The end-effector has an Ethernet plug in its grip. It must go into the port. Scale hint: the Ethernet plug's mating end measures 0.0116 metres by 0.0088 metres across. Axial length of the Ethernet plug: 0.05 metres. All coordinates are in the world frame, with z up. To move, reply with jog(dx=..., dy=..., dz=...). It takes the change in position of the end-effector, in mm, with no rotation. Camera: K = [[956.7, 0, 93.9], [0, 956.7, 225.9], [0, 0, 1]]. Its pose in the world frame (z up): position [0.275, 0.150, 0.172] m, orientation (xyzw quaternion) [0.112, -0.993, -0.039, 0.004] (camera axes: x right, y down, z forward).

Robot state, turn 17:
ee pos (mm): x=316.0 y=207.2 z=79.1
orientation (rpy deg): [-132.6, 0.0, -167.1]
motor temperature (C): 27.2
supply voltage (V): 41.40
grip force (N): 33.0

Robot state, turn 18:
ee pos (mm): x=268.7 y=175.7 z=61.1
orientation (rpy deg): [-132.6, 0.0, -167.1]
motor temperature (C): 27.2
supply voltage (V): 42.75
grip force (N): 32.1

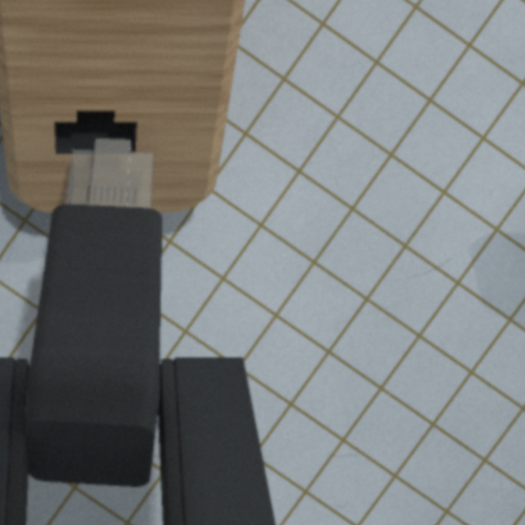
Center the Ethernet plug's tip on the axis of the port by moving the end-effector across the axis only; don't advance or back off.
jog(dx=2.8, dy=-0.8, dz=1.6)

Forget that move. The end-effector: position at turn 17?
x=316.0 y=207.2 z=79.1
